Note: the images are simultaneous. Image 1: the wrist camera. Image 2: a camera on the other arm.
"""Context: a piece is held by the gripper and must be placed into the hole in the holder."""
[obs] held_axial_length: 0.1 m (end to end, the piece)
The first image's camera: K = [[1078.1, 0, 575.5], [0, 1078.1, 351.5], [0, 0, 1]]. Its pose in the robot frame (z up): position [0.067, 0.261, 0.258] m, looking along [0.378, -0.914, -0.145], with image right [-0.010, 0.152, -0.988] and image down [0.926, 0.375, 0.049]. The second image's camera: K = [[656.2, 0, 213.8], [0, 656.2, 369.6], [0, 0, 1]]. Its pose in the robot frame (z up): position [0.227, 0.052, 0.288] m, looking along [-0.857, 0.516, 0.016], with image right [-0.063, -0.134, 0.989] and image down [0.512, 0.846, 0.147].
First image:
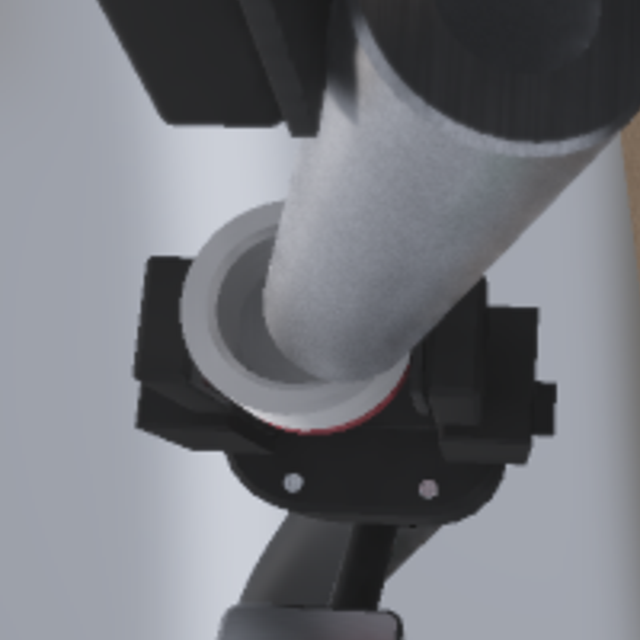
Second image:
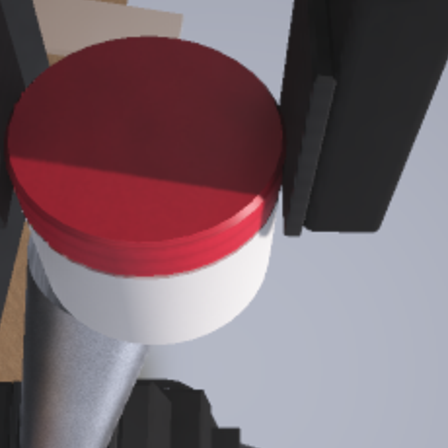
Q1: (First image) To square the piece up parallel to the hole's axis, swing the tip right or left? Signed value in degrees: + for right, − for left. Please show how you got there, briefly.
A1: Tip at (345, 304)
50 mm back along its center line: (399, 205)
If it were straight, that would be at (287, 197)
The difference has a component of 110.0 px right
At about 8.73 px/mm, that's 110.0 / 8.73 = 12.6 mm
Its back end leans asin(12.6 / 50) = 15° that way, so its tip points left
So: 15
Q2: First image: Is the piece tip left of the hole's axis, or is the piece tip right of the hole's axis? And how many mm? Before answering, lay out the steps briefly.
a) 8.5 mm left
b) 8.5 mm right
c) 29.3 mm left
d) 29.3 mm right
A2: Tip at (345, 304), hole at (294, 305)
Gap along the axis ≈ 3.3 mm
Pushed straight in, it lands at (347, 309)
Its miss has a component of 53.1 px right
Scale that way ≈ 6.23 px/mm
Offset = 53.1 / 6.23 = 8.5 mm
So: b
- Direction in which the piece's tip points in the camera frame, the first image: [-0.33, 0.19, 0.93]
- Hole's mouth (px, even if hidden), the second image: (157, 245)
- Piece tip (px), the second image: (106, 257)
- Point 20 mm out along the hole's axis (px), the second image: (163, 308)
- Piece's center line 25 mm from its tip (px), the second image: (90, 326)
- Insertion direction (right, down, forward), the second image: [0.02, -0.43, -0.90]
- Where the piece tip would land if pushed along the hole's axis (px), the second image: (103, 245)
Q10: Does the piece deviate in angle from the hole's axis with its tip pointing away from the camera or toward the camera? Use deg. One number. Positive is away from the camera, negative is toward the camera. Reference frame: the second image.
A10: -3
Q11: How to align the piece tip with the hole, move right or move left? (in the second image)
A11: Right
